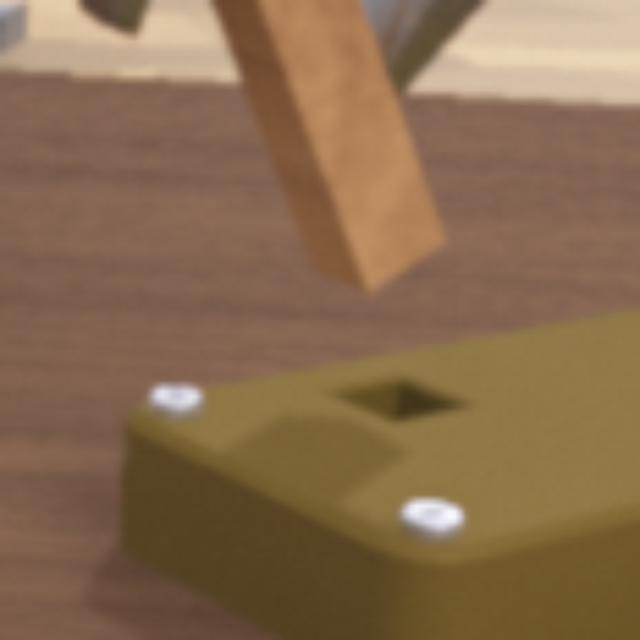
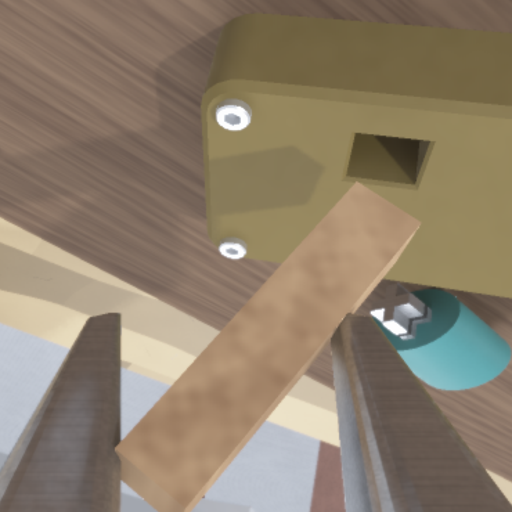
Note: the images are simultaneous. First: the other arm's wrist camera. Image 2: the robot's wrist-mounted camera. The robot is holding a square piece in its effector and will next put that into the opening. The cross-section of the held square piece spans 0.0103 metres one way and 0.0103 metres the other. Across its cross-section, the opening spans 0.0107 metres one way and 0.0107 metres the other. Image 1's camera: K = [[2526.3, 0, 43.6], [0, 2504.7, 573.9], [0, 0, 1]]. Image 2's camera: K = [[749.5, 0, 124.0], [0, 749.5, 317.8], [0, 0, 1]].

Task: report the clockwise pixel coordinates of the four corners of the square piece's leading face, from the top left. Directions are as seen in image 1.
(314, 271), (389, 222), (446, 242), (368, 292)

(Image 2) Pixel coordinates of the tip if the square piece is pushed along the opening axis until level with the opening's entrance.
(387, 143)

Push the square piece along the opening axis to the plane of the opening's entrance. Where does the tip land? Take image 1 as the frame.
(366, 387)

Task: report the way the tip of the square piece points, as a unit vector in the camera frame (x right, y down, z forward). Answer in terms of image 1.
[0.38, 0.78, 0.50]

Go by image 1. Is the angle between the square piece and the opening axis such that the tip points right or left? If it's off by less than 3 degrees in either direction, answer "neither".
right

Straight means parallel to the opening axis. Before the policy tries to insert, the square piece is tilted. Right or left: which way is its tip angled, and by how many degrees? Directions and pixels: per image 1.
Right, 22.8 degrees

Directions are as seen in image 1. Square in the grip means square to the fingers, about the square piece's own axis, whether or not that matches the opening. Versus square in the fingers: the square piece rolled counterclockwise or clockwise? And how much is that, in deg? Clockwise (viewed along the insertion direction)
1.9 degrees clockwise

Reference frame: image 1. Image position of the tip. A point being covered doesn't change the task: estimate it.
(379, 256)

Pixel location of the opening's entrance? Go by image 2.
(385, 162)

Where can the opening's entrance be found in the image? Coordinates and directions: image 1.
(397, 397)

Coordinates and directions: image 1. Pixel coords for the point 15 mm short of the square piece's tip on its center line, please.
(333, 133)

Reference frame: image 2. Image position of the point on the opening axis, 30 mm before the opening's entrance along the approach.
(362, 334)

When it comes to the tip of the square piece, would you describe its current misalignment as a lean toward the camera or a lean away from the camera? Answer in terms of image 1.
Away

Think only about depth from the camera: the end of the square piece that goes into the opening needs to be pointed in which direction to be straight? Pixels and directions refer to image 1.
Toward the camera

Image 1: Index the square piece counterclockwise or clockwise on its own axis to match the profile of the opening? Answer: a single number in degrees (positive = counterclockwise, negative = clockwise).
7.7

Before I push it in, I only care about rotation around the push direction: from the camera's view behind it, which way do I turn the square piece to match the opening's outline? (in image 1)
Counterclockwise

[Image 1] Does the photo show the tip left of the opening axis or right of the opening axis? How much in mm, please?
3.3 mm left

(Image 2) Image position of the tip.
(376, 223)

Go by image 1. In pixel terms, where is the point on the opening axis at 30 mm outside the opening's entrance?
(426, 117)

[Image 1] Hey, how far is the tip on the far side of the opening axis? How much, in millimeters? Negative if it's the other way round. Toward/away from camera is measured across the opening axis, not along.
2.7

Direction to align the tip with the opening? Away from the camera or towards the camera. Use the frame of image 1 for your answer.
towards

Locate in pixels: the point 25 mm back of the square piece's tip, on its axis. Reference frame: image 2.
(273, 342)
